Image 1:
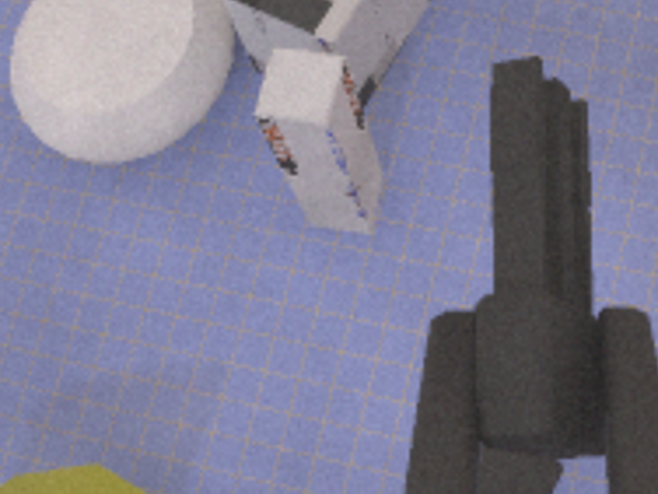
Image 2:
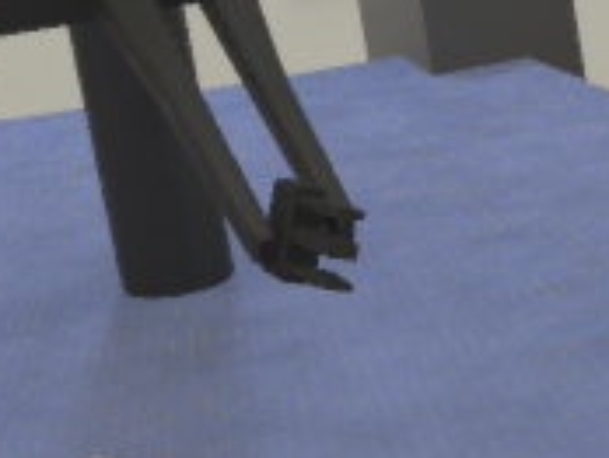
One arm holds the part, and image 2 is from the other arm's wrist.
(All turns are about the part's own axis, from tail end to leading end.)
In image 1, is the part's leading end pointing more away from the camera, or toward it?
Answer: away
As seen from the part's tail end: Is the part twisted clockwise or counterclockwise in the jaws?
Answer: counterclockwise
